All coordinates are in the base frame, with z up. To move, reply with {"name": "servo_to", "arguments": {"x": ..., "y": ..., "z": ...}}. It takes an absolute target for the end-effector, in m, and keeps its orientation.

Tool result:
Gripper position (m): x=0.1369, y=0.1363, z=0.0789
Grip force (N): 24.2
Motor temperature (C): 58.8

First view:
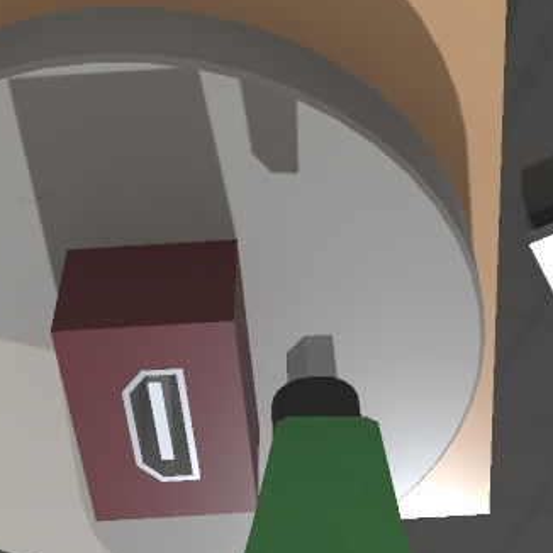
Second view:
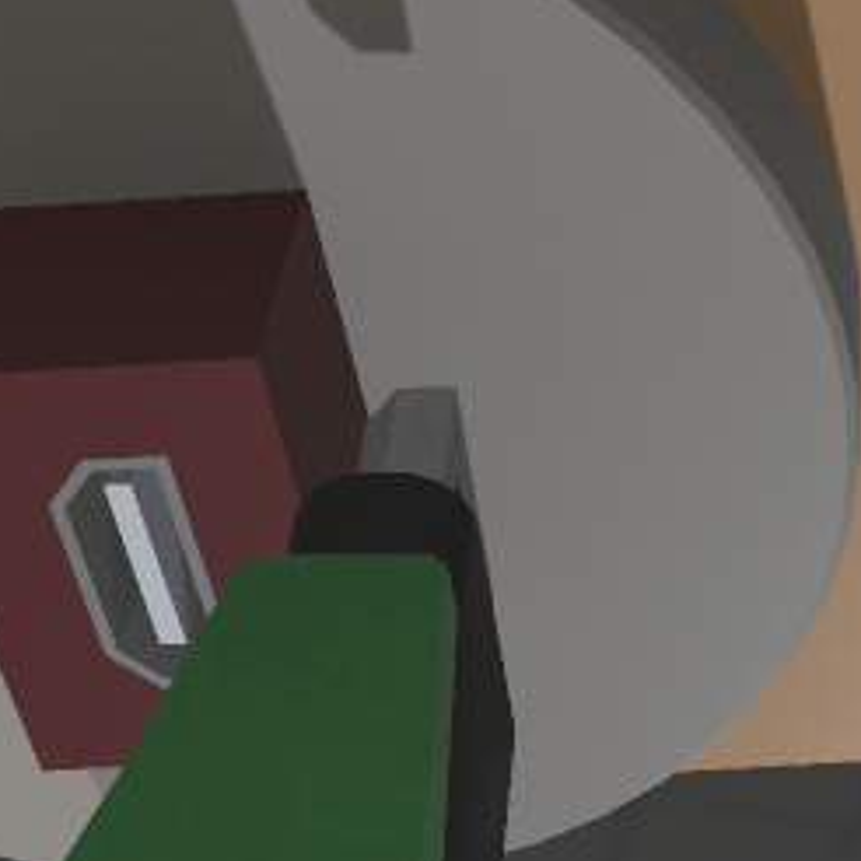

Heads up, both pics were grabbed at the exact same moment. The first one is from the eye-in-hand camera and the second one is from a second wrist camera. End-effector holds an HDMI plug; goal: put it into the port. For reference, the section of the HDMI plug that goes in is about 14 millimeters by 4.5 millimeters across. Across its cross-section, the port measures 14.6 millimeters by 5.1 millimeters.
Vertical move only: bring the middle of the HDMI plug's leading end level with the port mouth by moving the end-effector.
{"name": "servo_to", "arguments": {"x": 0.1369, "y": 0.1363, "z": 0.0774}}
